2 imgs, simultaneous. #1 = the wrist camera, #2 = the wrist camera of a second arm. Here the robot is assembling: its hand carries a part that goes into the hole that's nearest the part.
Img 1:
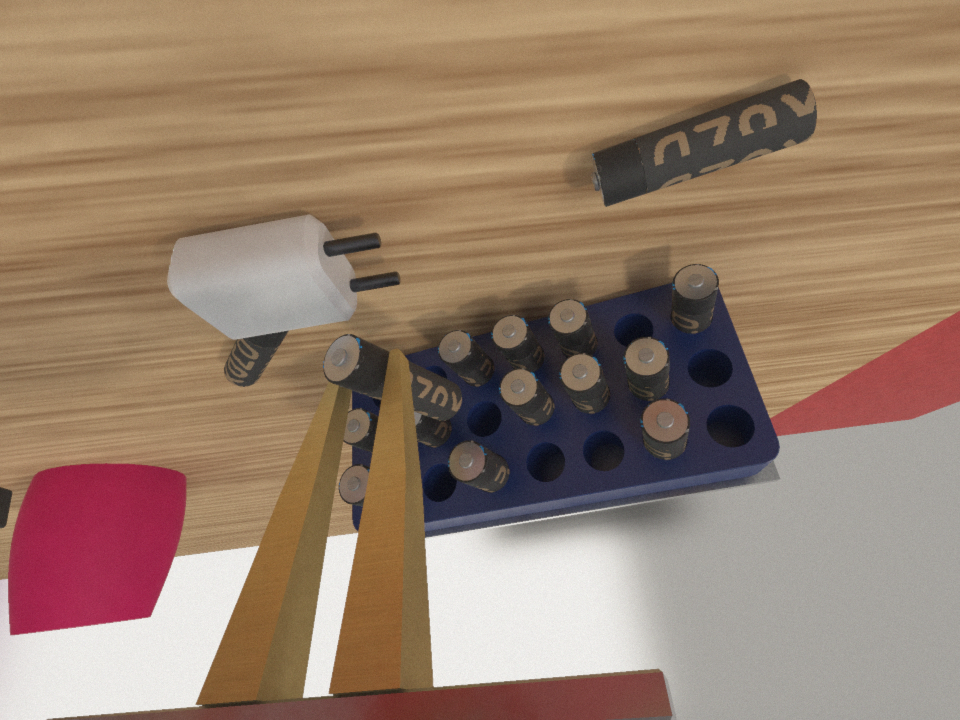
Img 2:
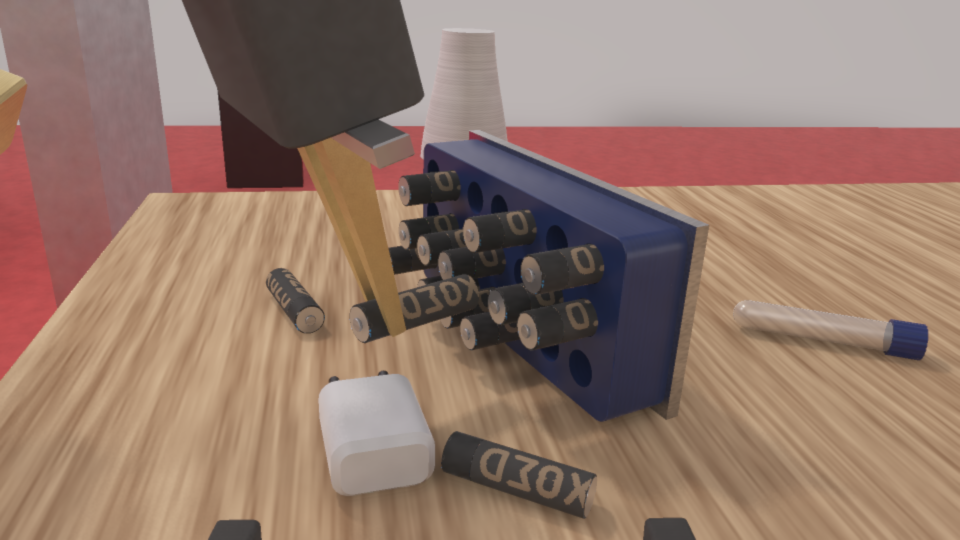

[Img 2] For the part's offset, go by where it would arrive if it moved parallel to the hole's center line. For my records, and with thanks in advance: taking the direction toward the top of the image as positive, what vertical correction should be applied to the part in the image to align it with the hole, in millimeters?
+2 mm

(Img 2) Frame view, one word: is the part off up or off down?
down

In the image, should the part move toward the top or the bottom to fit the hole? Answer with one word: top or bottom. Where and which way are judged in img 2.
top

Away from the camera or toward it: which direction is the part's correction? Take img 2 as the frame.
Away from the camera.

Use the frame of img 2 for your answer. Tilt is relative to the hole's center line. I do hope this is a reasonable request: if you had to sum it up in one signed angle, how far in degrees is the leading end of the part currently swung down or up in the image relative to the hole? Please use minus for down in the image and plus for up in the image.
+5°

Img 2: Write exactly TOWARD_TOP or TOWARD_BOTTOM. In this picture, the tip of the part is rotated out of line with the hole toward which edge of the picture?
TOWARD_TOP

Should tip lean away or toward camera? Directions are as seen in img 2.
toward

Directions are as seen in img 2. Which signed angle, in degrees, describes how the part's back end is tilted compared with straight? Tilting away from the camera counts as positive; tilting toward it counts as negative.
-10°
